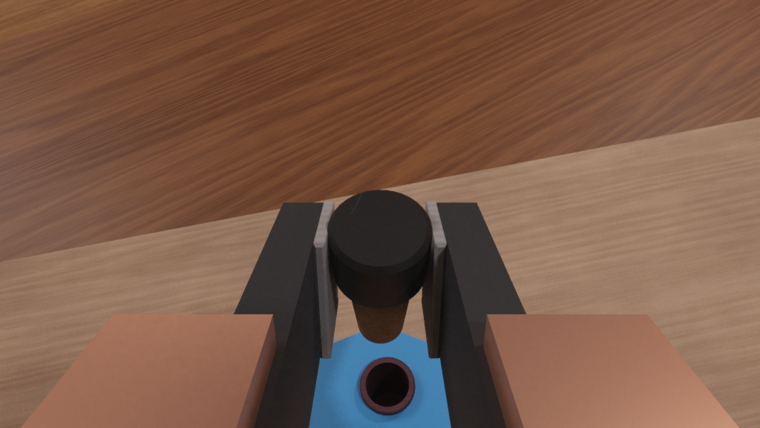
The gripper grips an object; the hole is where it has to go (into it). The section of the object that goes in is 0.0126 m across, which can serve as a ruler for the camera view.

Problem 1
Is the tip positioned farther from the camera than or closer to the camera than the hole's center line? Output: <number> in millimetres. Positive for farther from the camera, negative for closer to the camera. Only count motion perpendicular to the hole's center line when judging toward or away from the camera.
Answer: 0.0
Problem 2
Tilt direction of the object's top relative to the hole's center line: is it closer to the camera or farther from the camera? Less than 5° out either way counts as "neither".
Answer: neither
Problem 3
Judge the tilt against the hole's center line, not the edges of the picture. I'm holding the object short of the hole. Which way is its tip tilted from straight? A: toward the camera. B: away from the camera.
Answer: A
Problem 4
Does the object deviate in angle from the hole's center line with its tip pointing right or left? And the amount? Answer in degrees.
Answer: 2.5° left
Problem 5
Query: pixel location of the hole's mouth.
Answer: (387, 384)
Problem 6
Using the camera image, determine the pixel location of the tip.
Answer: (380, 322)
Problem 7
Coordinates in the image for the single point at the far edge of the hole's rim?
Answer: (384, 362)
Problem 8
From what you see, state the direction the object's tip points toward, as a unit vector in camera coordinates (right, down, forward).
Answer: [0.01, 0.61, 0.79]
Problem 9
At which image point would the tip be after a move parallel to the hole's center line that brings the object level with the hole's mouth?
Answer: (387, 384)
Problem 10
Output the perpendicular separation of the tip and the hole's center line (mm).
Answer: 0.1
